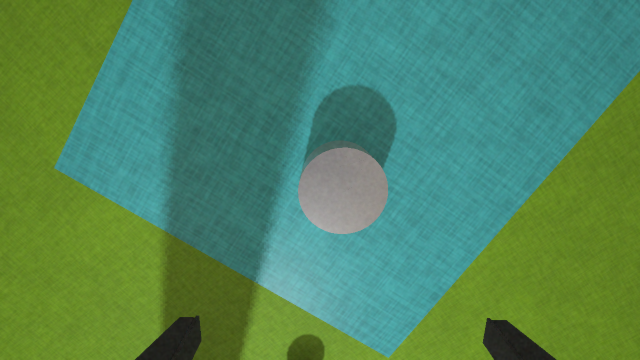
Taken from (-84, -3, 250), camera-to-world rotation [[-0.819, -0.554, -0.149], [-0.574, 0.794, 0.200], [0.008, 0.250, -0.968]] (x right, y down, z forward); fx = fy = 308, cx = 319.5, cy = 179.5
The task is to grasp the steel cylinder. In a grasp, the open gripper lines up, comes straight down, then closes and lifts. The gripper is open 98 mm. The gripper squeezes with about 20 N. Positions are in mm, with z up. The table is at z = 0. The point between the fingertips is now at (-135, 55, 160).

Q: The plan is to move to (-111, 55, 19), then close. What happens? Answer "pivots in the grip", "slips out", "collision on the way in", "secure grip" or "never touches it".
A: collision on the way in

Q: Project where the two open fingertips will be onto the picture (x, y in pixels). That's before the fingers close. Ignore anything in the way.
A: (240, 183) and (366, 184)

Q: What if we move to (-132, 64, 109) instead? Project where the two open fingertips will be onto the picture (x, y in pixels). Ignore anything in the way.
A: (223, 265) and (415, 268)

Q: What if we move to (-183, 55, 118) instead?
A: (316, 313) and (510, 314)
